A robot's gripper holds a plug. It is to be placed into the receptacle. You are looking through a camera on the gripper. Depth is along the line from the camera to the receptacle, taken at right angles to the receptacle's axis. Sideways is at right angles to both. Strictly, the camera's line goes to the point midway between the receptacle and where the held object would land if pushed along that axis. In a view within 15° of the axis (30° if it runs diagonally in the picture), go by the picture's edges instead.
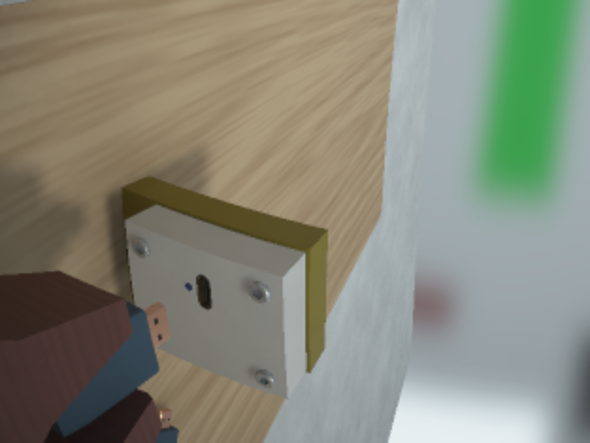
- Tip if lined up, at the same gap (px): (148, 339)
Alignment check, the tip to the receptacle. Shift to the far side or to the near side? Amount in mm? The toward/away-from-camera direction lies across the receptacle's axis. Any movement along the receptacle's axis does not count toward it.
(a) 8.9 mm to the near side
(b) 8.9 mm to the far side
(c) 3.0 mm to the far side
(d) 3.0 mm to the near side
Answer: b
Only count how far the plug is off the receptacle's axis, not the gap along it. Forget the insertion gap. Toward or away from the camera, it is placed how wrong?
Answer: Too much toward the camera
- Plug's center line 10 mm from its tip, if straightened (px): (134, 344)
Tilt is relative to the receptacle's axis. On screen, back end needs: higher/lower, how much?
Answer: Lower, 5°
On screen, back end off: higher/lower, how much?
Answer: Higher, 5°
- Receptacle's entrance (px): (204, 292)
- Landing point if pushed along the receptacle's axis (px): (220, 272)
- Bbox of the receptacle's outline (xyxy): [197, 276, 210, 308]
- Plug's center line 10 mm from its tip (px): (130, 341)
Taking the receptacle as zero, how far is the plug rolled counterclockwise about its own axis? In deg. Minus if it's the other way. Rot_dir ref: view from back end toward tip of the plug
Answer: 5
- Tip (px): (164, 319)
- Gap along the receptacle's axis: 22.9 mm
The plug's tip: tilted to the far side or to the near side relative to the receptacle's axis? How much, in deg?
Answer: Near side, 4°
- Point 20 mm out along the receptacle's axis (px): (156, 332)
